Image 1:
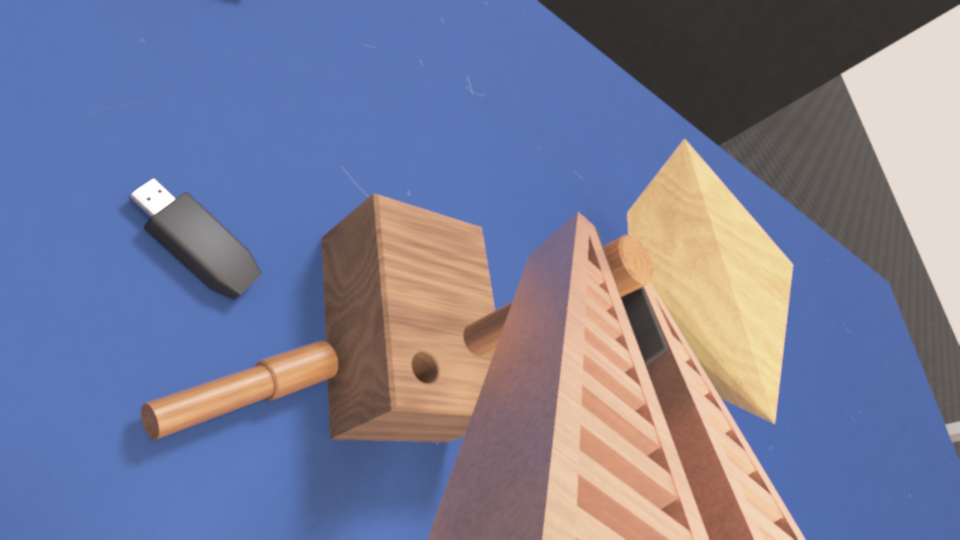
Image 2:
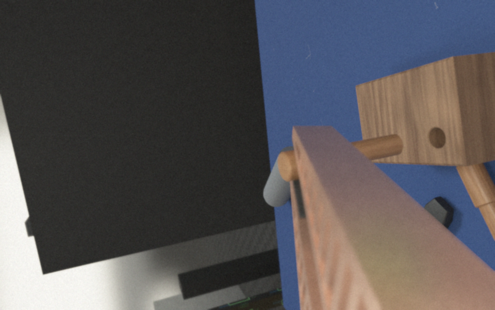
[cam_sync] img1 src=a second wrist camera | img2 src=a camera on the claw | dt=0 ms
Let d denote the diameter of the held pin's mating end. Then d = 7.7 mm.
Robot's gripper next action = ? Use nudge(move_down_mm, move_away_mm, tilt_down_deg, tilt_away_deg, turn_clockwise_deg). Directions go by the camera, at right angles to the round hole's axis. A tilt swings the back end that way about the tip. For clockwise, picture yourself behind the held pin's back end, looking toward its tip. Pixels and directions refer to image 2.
nudge(0.5, -0.6, -1, 0, 0)
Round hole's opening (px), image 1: (425, 367)
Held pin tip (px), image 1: (476, 339)
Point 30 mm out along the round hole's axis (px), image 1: (512, 323)
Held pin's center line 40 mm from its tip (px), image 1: (617, 269)
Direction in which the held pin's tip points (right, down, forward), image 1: [-0.65, 0.40, 0.65]
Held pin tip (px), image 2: (395, 144)
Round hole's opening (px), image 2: (436, 138)
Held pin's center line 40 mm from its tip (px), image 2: (296, 164)
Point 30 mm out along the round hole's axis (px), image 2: (369, 150)
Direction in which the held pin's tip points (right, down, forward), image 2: [0.94, -0.17, 0.31]
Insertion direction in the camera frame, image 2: [0.94, -0.16, 0.30]
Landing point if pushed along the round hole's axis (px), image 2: (434, 137)
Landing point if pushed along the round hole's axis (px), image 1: (427, 365)
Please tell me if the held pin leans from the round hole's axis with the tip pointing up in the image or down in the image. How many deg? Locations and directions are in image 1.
0 deg
